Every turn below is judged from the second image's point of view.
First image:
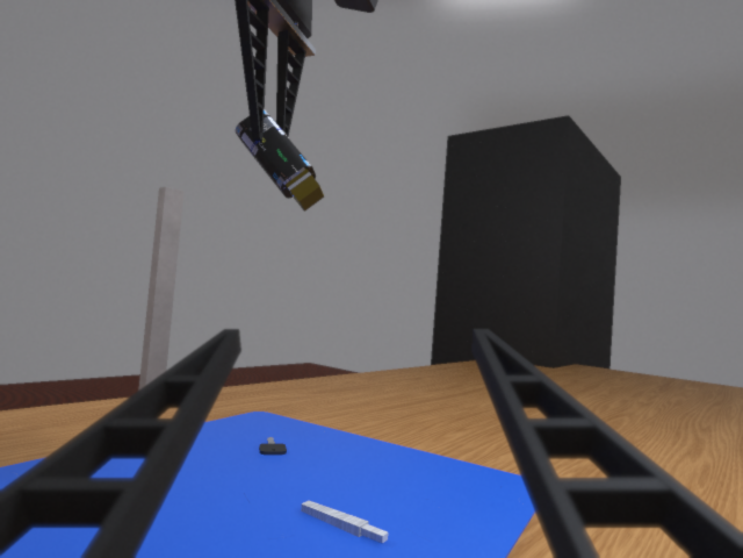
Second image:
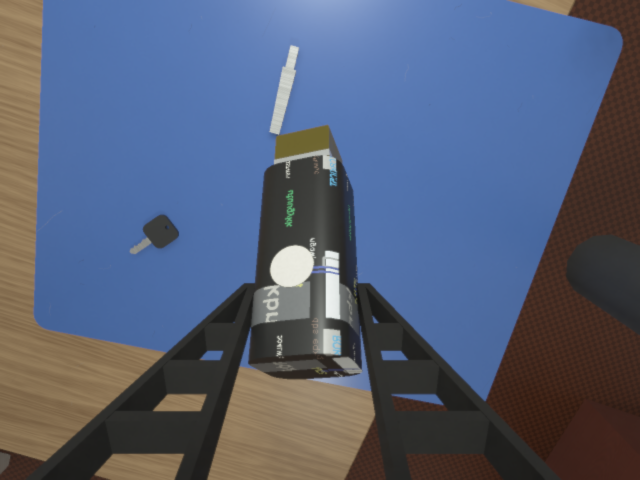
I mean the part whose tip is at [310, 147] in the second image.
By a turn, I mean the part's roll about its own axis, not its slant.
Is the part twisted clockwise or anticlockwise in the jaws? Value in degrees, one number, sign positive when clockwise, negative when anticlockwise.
-17
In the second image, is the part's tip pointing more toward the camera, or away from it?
away
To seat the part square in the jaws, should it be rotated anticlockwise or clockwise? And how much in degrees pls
17° clockwise
